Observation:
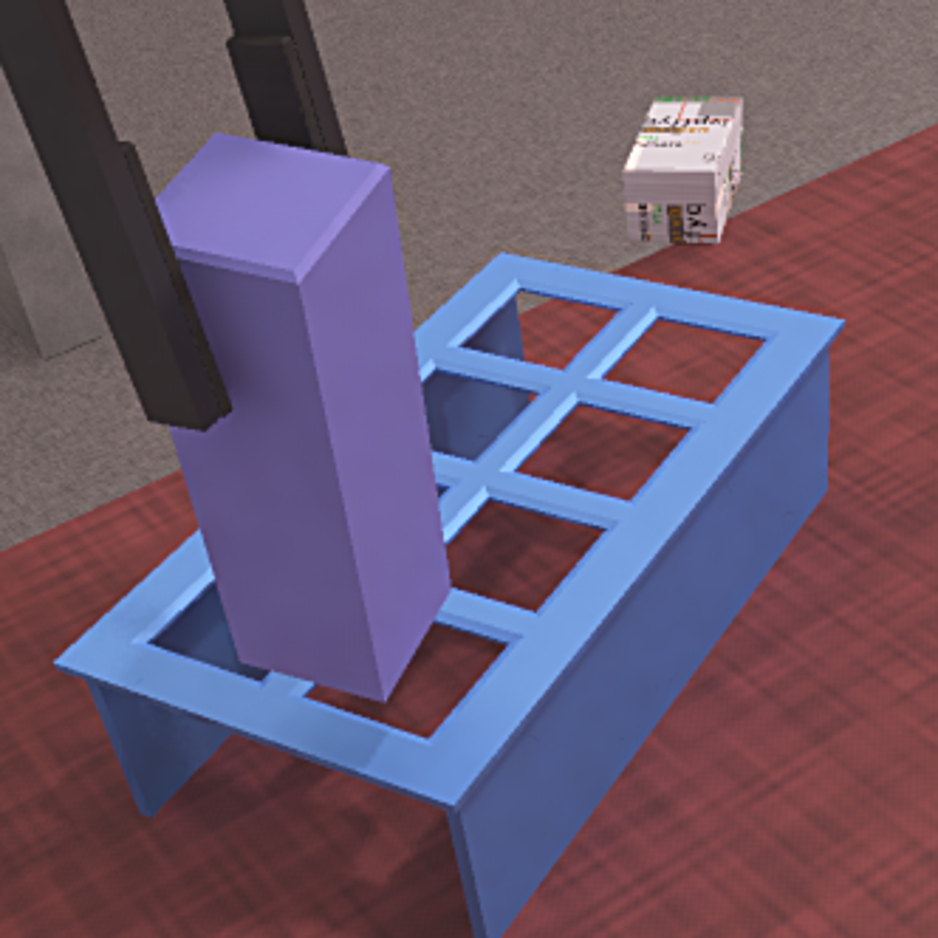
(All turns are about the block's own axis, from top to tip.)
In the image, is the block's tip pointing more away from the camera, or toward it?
away

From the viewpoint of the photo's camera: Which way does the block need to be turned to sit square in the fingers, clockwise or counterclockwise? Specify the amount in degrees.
clockwise, 9 deg
